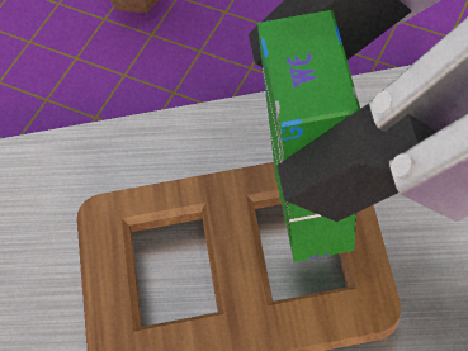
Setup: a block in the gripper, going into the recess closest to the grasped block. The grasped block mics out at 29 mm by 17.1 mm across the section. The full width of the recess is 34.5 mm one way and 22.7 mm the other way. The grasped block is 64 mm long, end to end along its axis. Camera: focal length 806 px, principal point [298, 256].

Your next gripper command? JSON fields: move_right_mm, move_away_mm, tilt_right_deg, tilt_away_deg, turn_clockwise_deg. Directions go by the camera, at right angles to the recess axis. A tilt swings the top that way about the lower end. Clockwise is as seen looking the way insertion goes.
{"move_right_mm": -4.7, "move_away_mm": -0.5, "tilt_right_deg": 0, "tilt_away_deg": 0, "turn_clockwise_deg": 0}
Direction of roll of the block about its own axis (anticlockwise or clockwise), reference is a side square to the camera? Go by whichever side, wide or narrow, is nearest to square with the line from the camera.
anticlockwise
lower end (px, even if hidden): [313, 213]
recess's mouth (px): [299, 240]
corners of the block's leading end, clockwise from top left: [278, 177], [330, 168], [351, 250], [295, 260]
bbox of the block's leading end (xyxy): [278, 168, 351, 260]
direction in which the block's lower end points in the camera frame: [0.04, 0.45, 0.89]
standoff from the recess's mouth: 15.0 mm
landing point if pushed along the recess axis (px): [314, 237]
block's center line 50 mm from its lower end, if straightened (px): [309, 105]
